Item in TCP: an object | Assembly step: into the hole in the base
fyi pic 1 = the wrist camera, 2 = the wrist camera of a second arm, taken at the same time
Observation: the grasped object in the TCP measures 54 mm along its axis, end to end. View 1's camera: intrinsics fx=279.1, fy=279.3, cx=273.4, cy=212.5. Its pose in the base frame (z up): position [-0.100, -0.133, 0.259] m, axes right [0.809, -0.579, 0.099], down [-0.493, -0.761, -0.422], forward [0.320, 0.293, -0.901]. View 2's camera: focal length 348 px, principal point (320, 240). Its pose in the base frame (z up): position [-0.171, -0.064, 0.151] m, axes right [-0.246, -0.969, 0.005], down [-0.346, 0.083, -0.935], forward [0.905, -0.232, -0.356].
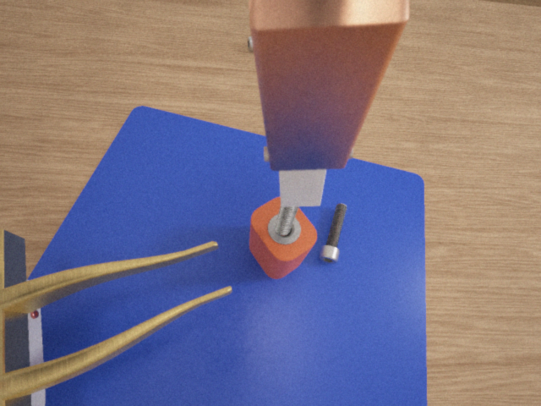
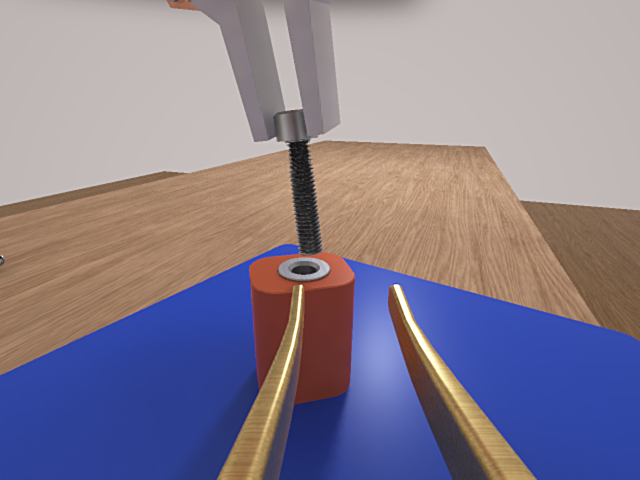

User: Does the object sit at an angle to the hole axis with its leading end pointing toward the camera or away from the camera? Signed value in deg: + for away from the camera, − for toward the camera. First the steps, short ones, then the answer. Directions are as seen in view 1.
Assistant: If it were straight, the object would be seen about 23° from end-on
It's seen about 31° from end-on
Its upper end leans 31 - 23 = 8° away from the camera, so its leading end points toward the camera
Answer: -8
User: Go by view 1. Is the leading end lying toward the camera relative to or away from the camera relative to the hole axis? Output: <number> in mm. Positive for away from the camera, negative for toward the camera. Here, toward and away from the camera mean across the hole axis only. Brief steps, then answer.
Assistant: View 1: leading end at (282, 228), hole at (284, 228)
View 2: leading end at (310, 251), hole at (304, 267)
Let g be the gap along the axis, d the offset away from view 1's camera, and s the offset to the right in view 1
s ≈ -1.2 mm
In view 1 it looks -1.0 mm out along the axis: 0.4 g + 0.92 d + 0.01 s = -1.0
In view 2 it looks 6.3 mm out along the axis: 0.9 g + 0.29 d + 0.31 s = 6.3
Solving: g = 9.0 mm, d = -5.0 mm
Answer: -5.0
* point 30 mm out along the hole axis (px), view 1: (291, 208)
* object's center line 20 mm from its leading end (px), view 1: (287, 211)
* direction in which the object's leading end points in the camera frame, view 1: [-0.14, 0.54, 0.83]
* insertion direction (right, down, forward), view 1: [-0.10, 0.42, 0.90]
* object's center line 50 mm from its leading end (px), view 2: (295, 122)
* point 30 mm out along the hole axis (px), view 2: (303, 198)
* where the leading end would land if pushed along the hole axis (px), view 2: (310, 271)
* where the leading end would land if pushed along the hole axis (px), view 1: (280, 234)
